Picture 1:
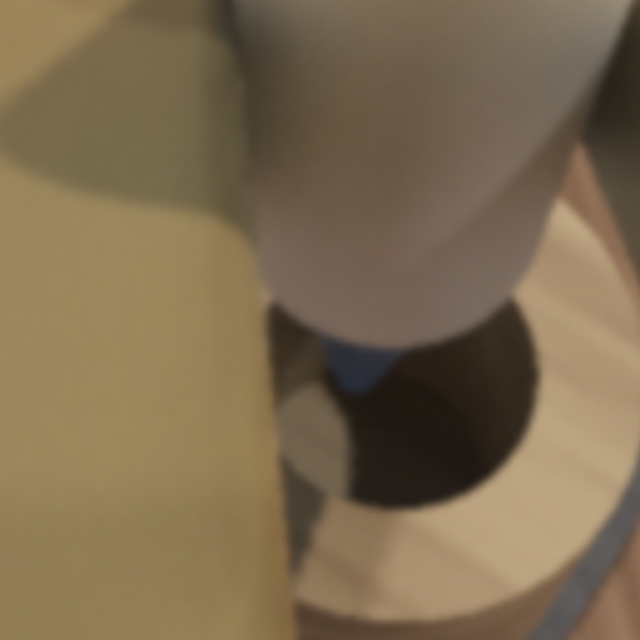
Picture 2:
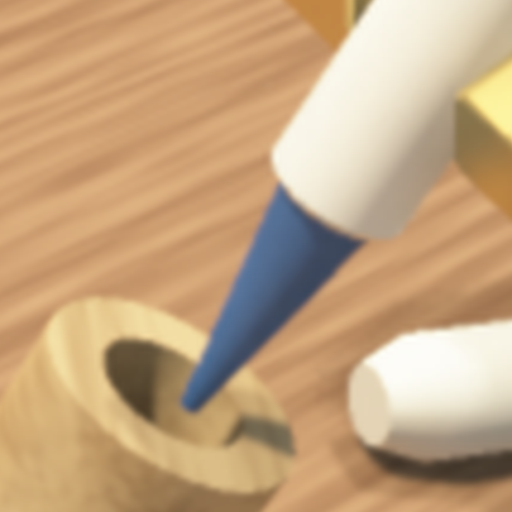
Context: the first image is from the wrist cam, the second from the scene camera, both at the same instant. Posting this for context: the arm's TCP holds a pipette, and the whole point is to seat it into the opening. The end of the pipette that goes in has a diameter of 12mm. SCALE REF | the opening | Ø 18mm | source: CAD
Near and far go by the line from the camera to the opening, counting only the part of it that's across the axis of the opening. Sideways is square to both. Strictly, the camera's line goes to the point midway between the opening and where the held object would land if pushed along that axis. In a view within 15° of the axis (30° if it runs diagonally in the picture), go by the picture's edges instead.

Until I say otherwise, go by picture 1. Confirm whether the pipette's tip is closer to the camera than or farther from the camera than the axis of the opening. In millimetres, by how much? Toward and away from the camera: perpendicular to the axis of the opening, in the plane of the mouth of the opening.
0.9 mm closer
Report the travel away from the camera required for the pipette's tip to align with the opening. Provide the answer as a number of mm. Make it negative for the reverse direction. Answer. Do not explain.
0.9
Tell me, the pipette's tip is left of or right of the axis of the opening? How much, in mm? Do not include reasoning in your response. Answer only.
2.4 mm left
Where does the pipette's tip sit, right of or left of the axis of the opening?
left
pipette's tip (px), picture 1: (355, 374)
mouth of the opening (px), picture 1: (395, 369)
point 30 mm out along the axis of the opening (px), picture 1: (435, 201)
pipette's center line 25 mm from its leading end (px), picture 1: (379, 240)
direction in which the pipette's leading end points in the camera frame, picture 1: [0.02, 0.37, 0.93]
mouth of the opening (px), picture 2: (172, 392)
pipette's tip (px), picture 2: (189, 406)
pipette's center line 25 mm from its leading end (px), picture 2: (305, 237)
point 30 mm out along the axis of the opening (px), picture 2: (311, 187)
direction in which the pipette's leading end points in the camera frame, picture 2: [-0.43, 0.75, 0.50]
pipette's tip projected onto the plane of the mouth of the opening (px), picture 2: (188, 407)
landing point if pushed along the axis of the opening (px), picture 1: (355, 375)
